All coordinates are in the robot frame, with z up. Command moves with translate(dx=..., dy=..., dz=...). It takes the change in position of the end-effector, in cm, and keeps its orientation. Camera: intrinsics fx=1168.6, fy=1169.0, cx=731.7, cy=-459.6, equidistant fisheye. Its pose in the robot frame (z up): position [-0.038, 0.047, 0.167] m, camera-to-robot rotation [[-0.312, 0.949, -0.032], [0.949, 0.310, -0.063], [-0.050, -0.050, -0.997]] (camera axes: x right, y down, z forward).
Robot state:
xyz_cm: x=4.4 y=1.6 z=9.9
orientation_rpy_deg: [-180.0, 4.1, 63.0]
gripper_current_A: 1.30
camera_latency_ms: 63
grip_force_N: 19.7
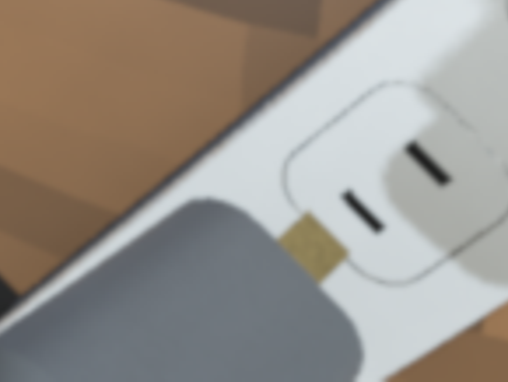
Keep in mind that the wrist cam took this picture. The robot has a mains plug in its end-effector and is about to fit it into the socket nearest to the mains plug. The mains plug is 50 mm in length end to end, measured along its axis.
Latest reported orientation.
[-180.0, 4.1, 63.0]

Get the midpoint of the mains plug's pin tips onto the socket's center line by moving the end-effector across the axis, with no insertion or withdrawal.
translate(dx=0.2, dy=0.4, dz=0.0)

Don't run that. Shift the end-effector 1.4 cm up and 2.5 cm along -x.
translate(dx=-2.5, dy=0.0, dz=1.4)
